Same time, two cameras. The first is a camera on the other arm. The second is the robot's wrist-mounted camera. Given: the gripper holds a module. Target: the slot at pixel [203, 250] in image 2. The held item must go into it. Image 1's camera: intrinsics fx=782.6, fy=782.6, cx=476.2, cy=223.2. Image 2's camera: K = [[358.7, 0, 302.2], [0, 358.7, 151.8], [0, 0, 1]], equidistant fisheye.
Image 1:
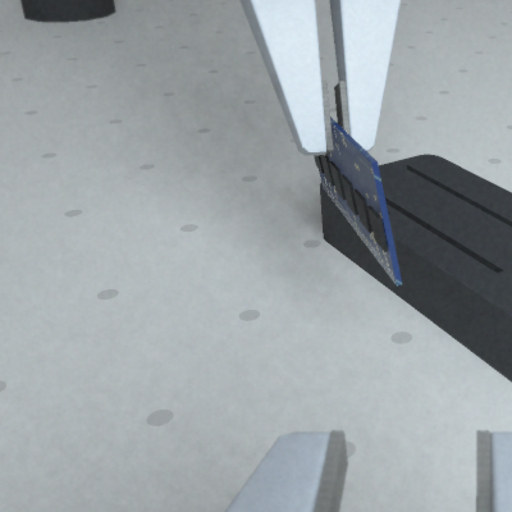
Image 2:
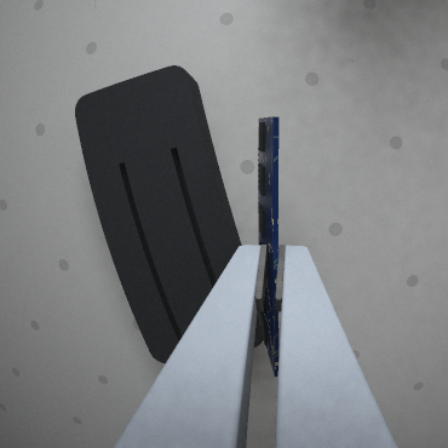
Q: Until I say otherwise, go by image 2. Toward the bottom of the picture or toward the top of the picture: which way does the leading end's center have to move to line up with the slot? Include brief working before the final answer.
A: Leading end at (260, 230), slot at (203, 250)
Gap along the axis ≈ 5.4 mm
Pushed straight in, it lands at (260, 227)
Its miss has a component of 23.8 px toward the top of the picture
Scale that way ≈ 2.43 px/mm
Offset = 23.8 / 2.43 = 9.8 mm
So: down

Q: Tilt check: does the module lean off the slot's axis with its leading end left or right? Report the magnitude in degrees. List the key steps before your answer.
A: Leading end at (260, 230)
30 mm back along its center line: (272, 258)
If it were straight, that would be at (258, 251)
The difference has a component of 14.1 px right
At about 3.35 px/mm, that's 14.1 / 3.35 = 4.2 mm
Its rear end leans asin(4.2 / 30) = 8° that way, so its leading end points left
So: left, 8°

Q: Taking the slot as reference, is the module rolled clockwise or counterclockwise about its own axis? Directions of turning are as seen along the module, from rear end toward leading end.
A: clockwise

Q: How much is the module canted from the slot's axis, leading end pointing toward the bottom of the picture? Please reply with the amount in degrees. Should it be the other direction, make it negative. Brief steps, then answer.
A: Leading end at (260, 230)
30 mm back along its center line: (272, 258)
If it were straight, that would be at (258, 251)
The difference has a component of 7.6 px toward the bottom of the picture
At about 3.18 px/mm, that's 7.6 / 3.18 = 2.4 mm
Its rear end leans asin(2.4 / 30) = 5° that way, so its leading end points toward the top of the picture
So: -5
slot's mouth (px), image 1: (417, 220)
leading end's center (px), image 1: (356, 229)
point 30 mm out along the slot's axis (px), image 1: (417, 135)
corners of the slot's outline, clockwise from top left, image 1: (349, 181), (356, 179), (501, 269), (495, 271)
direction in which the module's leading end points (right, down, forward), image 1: [0.13, 0.89, 0.43]
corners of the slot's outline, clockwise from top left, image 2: (171, 151), (177, 149), (237, 337), (231, 339)
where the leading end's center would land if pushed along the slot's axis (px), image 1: (357, 245)
